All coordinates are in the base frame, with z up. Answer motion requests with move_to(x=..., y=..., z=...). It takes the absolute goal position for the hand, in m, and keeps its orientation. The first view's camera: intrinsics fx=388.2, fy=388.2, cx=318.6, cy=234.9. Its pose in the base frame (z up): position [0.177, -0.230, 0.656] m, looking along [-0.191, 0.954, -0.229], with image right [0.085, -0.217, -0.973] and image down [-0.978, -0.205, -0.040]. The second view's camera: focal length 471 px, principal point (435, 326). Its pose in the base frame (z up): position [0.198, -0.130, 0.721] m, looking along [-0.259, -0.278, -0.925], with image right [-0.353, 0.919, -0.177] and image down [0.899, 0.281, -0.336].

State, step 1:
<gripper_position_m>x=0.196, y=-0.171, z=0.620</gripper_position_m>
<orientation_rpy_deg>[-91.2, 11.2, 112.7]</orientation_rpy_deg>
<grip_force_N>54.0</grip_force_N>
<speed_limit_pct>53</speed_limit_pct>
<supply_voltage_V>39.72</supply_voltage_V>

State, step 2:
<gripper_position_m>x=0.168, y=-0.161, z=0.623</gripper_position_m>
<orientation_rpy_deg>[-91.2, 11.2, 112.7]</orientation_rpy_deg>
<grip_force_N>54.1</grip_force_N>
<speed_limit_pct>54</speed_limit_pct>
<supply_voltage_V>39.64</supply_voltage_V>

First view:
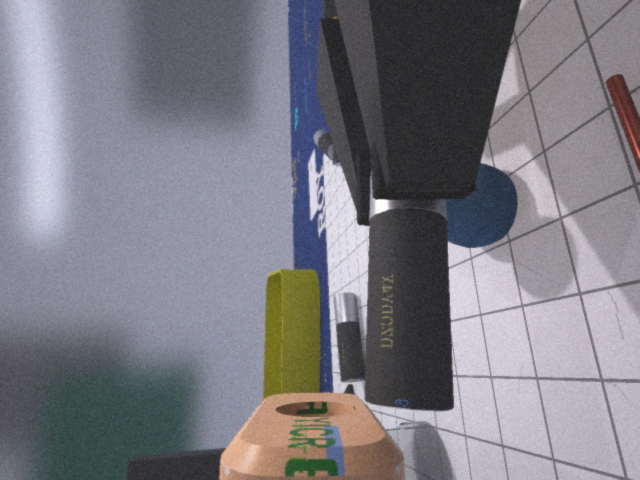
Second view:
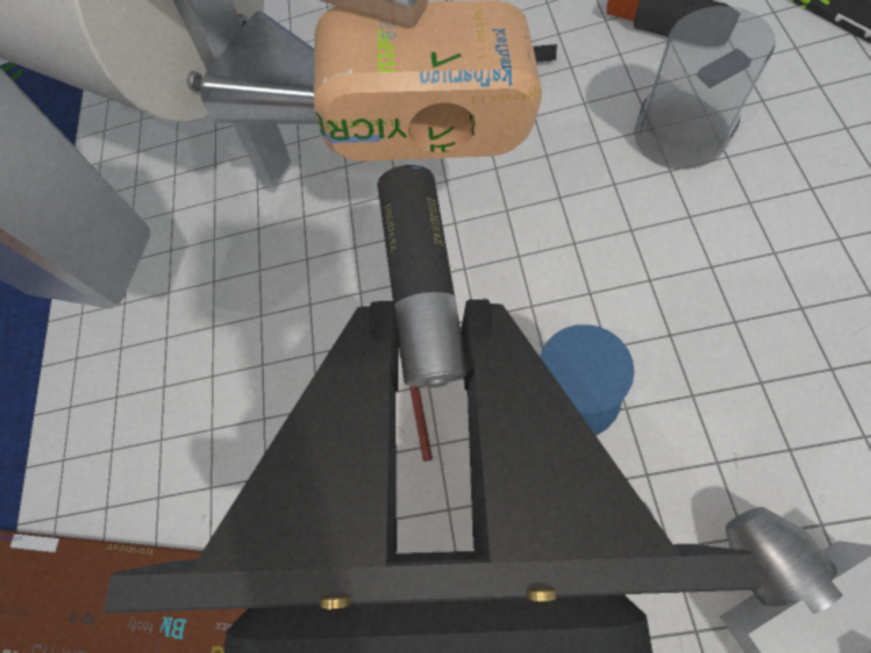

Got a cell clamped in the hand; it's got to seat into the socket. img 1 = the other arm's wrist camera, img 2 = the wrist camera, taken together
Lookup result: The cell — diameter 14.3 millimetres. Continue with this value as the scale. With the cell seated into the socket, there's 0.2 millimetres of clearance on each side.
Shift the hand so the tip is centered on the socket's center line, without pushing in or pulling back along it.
move_to(x=0.163, y=-0.151, z=0.636)
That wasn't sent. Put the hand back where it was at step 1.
move_to(x=0.196, y=-0.171, z=0.620)
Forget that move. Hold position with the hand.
move_to(x=0.168, y=-0.161, z=0.623)
